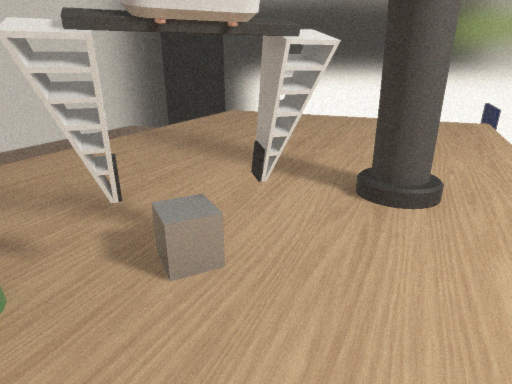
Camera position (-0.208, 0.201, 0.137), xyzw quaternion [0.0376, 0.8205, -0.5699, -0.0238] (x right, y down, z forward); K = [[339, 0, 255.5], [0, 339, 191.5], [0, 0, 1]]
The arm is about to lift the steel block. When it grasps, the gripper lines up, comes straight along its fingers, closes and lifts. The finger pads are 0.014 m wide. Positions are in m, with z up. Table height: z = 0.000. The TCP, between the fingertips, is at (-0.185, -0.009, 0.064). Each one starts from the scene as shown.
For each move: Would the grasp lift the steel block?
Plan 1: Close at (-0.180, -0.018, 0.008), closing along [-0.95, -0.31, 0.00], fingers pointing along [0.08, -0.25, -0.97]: Yes.
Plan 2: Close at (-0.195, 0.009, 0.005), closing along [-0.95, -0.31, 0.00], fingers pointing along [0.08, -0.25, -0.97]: No.
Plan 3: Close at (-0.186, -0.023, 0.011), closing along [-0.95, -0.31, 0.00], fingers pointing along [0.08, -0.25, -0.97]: Yes.
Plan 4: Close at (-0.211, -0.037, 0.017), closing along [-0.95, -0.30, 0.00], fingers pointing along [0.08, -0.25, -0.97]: No.
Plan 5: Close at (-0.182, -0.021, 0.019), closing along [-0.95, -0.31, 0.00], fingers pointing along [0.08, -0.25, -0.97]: Yes.
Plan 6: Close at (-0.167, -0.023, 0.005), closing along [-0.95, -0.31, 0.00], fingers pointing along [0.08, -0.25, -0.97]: Yes.
